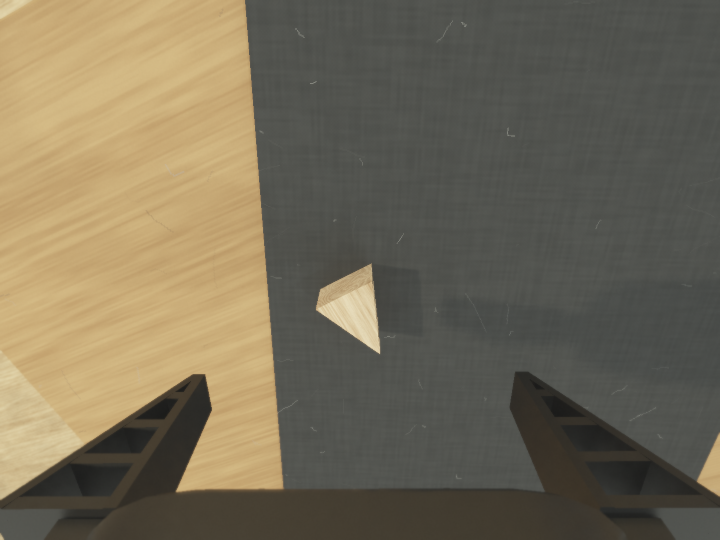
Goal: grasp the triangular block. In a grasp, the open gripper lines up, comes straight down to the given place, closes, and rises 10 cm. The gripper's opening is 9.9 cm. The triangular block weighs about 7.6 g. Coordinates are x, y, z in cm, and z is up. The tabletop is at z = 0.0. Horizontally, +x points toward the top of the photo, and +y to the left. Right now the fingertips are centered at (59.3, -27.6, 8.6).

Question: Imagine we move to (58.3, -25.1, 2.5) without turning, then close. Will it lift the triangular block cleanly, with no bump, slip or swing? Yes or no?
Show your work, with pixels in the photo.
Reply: Open fingertips: (205, 323) and (413, 321)
Their height above the table: 2.5 cm
Way in: clear.
Between the pads: nothing. They close 0.3 cm short of it.
Answer: No

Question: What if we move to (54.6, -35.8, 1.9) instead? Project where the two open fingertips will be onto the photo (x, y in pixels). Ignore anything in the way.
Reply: (423, 379) and (615, 378)

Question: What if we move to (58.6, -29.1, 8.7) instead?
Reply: (257, 409) and (557, 408)
